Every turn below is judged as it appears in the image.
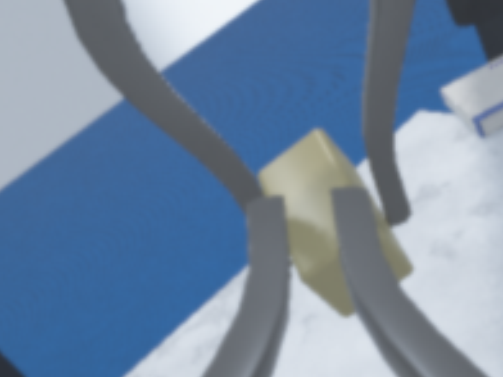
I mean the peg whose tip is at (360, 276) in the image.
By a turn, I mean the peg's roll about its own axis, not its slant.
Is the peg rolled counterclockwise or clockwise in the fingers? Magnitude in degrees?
Counterclockwise, 20.9°

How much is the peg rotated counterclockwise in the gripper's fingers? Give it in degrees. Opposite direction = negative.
20.9

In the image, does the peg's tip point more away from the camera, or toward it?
Toward
